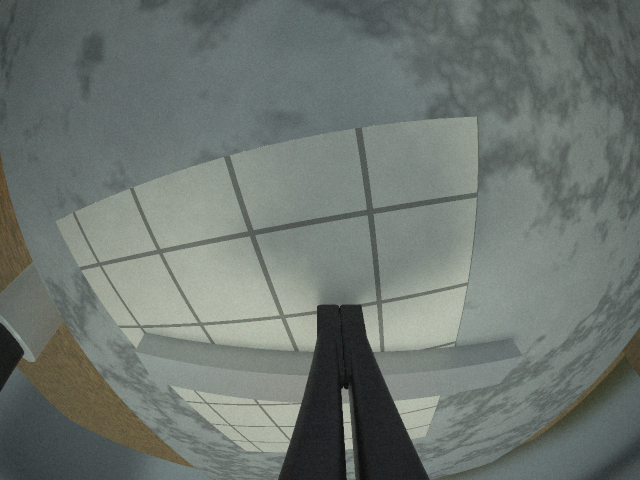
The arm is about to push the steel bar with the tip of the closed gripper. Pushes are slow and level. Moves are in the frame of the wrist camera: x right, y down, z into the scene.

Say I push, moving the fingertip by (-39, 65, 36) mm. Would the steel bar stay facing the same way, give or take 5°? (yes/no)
no

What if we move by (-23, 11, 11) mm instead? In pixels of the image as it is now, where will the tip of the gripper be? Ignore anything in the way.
(291, 327)

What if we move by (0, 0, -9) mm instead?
(340, 318)

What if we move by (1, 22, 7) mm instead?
(340, 350)
